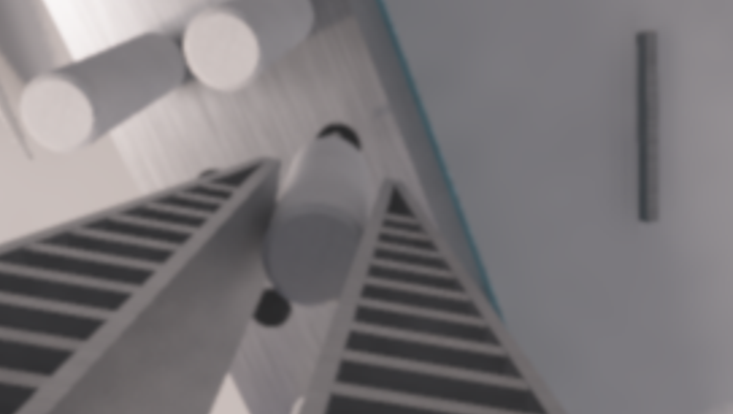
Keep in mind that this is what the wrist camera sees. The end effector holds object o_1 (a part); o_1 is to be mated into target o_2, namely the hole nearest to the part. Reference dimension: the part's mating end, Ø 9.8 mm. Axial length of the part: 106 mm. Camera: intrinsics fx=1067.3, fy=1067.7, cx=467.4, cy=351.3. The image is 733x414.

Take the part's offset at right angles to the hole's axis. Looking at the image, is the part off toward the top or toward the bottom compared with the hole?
It's off toward the top of the image.
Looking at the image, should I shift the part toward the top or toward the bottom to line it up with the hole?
Shift it toward the bottom of the image.
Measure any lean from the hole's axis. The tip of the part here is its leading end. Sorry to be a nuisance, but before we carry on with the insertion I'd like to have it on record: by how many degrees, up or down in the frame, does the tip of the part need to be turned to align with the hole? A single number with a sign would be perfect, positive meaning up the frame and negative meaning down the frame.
+4°
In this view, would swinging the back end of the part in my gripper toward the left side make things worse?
No
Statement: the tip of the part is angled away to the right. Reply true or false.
false
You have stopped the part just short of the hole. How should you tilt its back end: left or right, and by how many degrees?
Left, 6°
